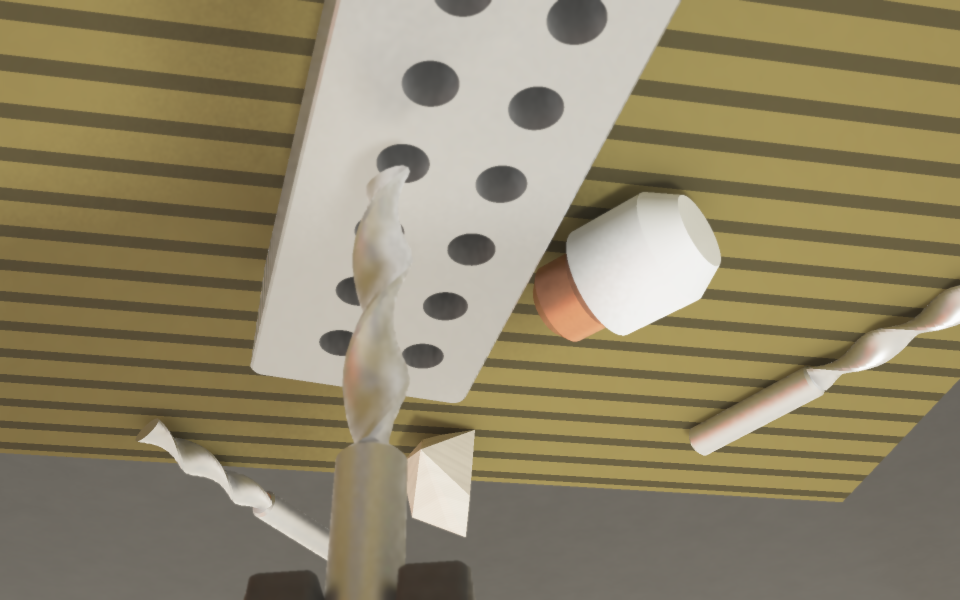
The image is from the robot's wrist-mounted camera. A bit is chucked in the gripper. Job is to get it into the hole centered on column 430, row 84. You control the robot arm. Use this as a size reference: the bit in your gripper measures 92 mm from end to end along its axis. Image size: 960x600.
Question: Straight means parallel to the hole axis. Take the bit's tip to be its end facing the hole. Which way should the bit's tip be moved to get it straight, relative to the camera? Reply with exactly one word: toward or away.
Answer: toward
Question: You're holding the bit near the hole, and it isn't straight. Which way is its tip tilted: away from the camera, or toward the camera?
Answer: away
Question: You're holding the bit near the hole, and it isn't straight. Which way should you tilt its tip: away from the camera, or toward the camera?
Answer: toward
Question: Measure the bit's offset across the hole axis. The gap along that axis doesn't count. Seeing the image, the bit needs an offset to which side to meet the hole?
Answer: The right
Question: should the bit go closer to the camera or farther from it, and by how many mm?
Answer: closer to the camera, 10.7 mm
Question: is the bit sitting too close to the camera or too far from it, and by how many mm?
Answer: too far from the camera, 10.7 mm
